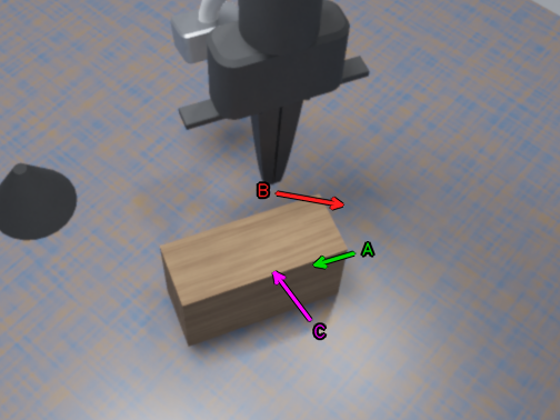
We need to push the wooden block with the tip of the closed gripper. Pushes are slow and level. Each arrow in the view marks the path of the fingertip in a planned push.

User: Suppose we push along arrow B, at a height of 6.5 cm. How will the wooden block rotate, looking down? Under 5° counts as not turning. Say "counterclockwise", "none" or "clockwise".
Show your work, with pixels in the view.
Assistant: The push goes from (277, 193) to (341, 204).
In the view, it goes mostly right.
The center of mass is at (253, 270). Projected to the push's height, it's at (253, 250).
The push's line passes above the center of mass.
Pushing right, above the center of mass, turns it clockwise.
Answer: clockwise
